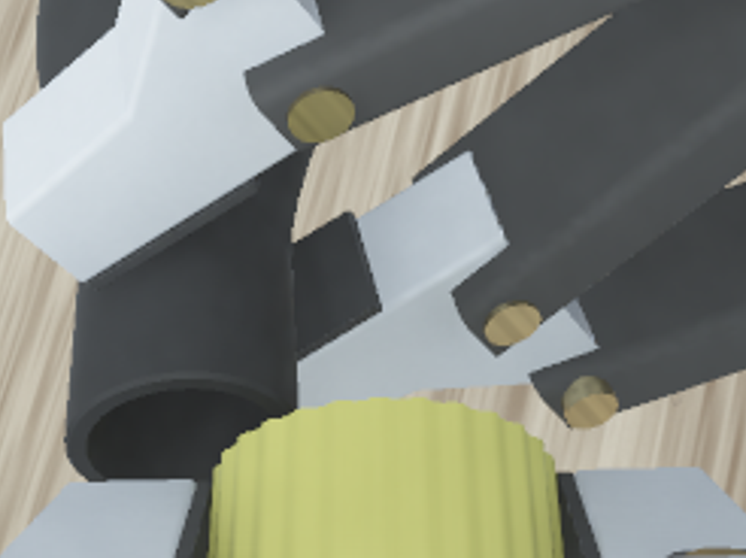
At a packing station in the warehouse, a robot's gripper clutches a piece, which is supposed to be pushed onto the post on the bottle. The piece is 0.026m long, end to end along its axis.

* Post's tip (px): (183, 444)
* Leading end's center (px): (385, 480)
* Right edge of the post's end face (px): (300, 434)
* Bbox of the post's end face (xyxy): [63, 375, 299, 506]
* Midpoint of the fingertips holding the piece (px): (386, 552)
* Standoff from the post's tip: 4.7 mm
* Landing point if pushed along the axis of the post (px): (378, 417)
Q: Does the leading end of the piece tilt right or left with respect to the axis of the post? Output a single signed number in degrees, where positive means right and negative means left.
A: 4.5
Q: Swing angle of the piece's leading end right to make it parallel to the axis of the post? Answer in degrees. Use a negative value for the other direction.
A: -4.5
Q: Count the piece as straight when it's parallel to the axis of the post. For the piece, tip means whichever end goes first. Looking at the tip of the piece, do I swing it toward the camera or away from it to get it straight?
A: Away
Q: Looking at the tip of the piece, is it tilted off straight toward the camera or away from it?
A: Toward
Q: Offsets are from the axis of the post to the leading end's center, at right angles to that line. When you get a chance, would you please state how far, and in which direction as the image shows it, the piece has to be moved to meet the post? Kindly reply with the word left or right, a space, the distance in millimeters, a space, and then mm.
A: left 13.7 mm
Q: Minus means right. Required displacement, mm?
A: 13.7 mm
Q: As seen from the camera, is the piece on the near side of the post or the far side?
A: near
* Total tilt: 6.6°
